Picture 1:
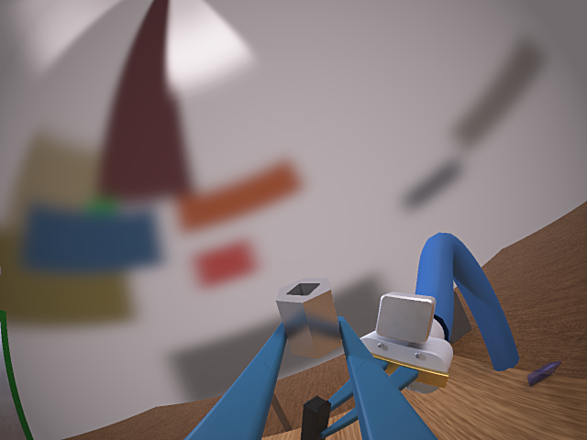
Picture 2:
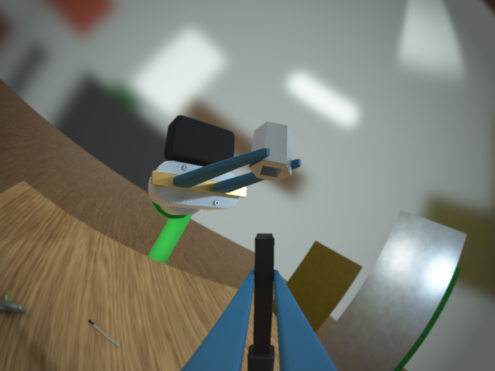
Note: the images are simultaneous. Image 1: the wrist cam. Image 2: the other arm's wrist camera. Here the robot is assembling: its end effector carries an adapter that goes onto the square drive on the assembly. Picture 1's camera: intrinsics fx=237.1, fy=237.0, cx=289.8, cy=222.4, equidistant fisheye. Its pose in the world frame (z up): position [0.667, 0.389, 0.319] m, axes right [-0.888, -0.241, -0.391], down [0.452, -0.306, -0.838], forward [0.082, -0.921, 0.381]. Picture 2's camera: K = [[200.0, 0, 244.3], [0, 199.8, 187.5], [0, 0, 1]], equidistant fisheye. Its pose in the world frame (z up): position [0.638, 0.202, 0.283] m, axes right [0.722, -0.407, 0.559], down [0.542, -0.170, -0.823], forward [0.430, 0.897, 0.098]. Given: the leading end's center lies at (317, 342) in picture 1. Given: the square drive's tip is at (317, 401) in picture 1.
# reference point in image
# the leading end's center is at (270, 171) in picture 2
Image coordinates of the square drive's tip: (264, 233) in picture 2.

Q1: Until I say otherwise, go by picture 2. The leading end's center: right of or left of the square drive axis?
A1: Right
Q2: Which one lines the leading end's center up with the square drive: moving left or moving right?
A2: Left
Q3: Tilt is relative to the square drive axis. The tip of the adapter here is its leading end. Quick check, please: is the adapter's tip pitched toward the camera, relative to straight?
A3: Yes
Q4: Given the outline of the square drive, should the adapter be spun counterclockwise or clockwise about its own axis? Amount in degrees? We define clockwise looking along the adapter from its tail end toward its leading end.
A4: Clockwise, 11°
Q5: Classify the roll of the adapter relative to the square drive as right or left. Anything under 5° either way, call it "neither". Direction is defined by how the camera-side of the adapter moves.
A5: Right
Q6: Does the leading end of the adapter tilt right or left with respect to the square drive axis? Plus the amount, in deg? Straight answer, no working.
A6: Left, 5°
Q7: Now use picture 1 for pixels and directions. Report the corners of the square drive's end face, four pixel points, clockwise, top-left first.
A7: (305, 401), (316, 394), (329, 400), (318, 408)
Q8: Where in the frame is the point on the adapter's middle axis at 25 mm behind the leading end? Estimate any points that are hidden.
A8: (303, 289)
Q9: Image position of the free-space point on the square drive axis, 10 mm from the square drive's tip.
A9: (319, 385)
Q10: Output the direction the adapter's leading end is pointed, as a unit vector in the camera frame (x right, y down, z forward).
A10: [0.24, 0.96, 0.11]
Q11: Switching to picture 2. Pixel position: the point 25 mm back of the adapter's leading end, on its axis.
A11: (273, 134)
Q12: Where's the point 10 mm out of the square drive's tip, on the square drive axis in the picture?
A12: (264, 214)
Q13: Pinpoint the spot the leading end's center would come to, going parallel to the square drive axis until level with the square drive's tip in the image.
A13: (270, 233)
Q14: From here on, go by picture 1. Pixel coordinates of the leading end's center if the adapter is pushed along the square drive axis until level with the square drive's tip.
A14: (312, 398)
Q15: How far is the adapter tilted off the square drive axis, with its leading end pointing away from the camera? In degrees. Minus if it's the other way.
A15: +9
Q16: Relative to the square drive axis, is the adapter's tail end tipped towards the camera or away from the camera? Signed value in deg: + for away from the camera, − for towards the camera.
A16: -9
